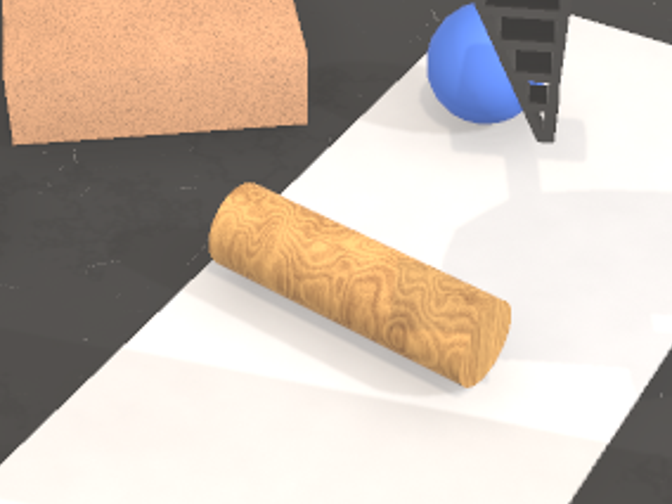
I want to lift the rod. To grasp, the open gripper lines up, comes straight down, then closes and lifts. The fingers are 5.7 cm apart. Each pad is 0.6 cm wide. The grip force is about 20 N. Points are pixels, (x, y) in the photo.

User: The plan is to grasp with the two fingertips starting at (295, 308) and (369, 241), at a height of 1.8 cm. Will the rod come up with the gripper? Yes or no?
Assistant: Yes
